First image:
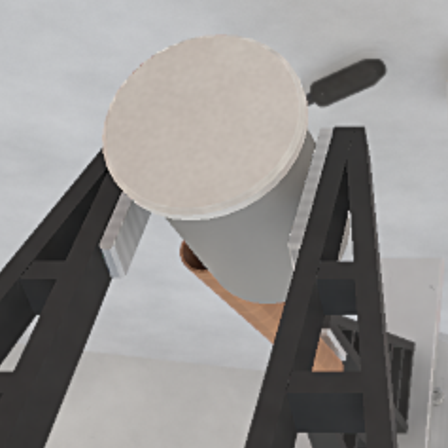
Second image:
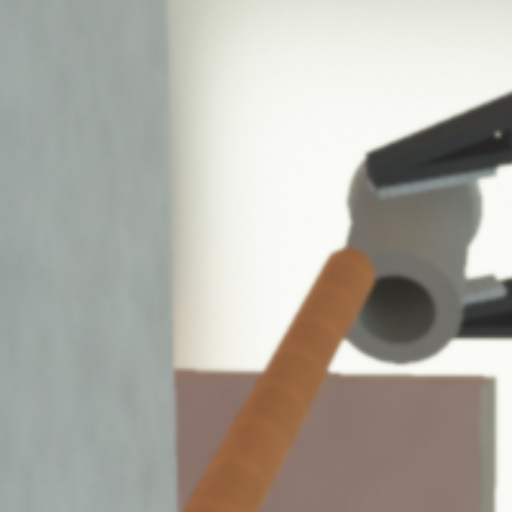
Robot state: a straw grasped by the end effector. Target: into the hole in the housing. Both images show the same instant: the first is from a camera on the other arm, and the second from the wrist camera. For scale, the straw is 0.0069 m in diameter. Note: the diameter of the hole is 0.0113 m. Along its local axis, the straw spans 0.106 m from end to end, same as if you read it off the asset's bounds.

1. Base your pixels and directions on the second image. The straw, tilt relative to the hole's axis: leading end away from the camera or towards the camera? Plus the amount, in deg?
away, 1°

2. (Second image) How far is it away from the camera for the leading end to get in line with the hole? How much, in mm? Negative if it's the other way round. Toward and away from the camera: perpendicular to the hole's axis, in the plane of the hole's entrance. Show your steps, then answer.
The second image: leading end at [349, 271], hole at [396, 310]
The first image: leading end at [204, 248], hole at [277, 234]
Let g be the gap along the axis, d the offset away from the second image's camera, and s the offset to the right in the second image
s ≈ -7.3 mm
In the second image it looks -3.7 mm out along the axis: 0.51 g + 0.86 d + 0.02 s = -3.7
In the first image it looks -9.3 mm across the axis (right is positive): 0.93 d - 0.37 s = -9.3
Solving: g = 14.8 mm, d = -12.9 mm
So: +12.9

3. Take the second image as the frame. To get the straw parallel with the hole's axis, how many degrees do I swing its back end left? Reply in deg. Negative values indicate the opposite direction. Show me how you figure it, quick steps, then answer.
Leading end at [349, 271]
50 mm back along its center line: [241, 474]
If it were straight, that would be at [297, 497]
The difference has a component of 59.7 px left
At about 9.39 px/mm, that's 59.7 / 9.39 = 6.4 mm
Its back end leans asin(6.4 / 50) = 7° that way, so its leading end points right
So: -7

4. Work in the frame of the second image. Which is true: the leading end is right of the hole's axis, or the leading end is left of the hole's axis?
left
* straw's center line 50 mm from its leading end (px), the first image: [275, 318]
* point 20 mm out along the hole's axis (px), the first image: [311, 285]
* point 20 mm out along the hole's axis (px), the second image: [382, 386]
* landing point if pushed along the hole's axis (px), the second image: [361, 218]
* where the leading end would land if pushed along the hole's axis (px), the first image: [172, 208]
